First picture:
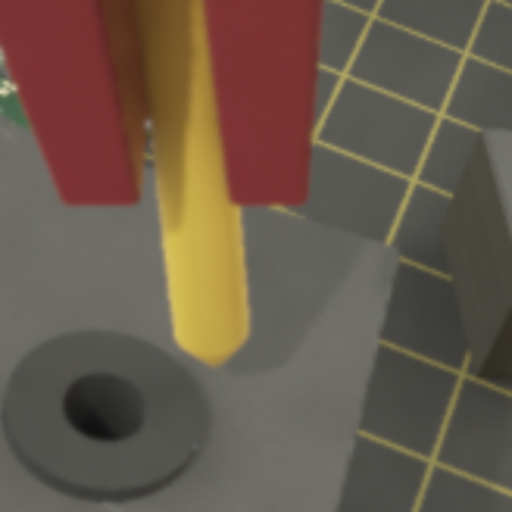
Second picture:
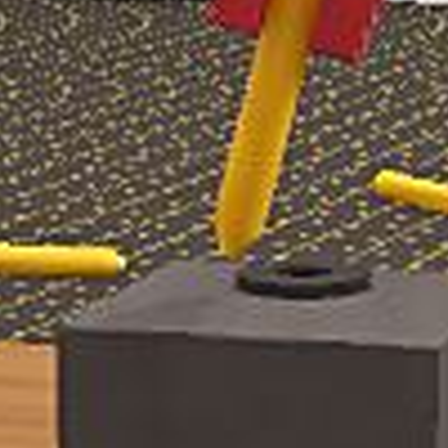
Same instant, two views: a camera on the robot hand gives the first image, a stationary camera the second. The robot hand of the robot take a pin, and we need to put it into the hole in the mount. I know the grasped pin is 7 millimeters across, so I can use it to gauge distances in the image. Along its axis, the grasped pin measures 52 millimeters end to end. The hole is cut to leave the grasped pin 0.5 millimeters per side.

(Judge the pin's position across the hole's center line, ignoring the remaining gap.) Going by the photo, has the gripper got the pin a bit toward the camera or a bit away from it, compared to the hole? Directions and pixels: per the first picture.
A bit away from the camera, 7 mm.
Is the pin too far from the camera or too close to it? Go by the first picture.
Too far from the camera, by 7 mm.
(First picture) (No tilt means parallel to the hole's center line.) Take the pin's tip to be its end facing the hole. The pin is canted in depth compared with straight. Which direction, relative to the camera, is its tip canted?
Toward the camera
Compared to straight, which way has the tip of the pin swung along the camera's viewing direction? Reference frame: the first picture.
Toward the camera
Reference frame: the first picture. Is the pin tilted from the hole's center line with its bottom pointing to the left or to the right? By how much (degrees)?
Right, 15°
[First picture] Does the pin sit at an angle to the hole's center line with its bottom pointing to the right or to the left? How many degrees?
Right, 15°
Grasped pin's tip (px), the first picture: [215, 359]
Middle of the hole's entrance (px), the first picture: [105, 407]
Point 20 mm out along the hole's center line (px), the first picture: [138, 270]
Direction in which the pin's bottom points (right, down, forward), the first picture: [0.00, 0.69, 0.72]
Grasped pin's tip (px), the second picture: [229, 255]
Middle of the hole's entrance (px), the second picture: [303, 271]
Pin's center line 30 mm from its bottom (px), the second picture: [284, 47]
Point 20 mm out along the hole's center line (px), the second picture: [303, 128]
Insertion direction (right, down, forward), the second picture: [0.02, 0.98, 0.21]
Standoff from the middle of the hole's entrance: 3 mm
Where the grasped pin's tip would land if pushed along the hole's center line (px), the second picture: [230, 277]
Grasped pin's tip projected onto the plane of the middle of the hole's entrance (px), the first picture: [209, 378]
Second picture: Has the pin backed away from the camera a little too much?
No
